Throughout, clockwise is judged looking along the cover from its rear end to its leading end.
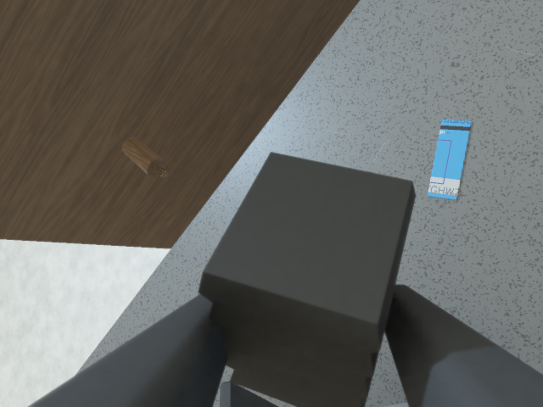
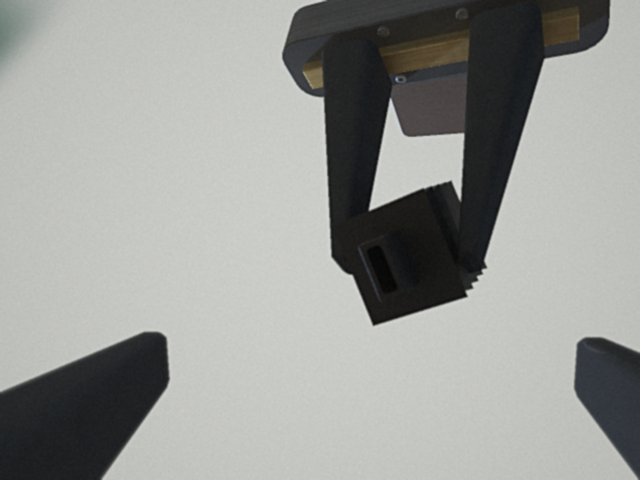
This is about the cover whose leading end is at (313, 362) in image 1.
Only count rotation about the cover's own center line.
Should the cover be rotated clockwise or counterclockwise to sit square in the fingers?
counterclockwise
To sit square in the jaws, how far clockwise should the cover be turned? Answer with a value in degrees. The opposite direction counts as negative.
-17.9
